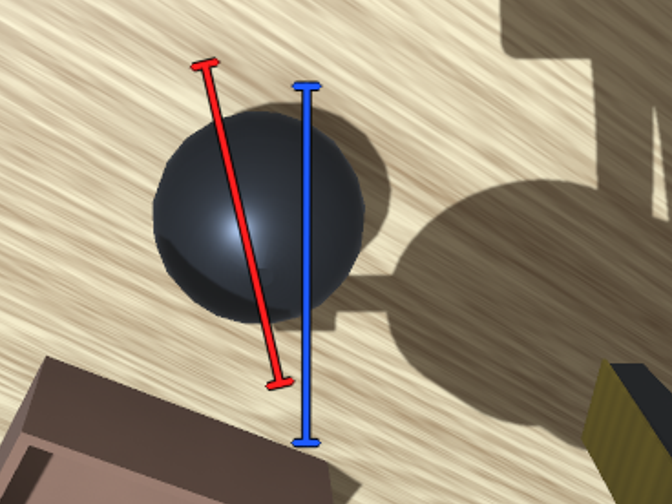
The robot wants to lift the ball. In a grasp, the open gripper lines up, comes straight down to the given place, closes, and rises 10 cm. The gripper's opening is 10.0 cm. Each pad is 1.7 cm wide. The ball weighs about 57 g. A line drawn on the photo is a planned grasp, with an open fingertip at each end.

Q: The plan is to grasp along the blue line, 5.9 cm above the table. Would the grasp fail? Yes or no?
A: Yes
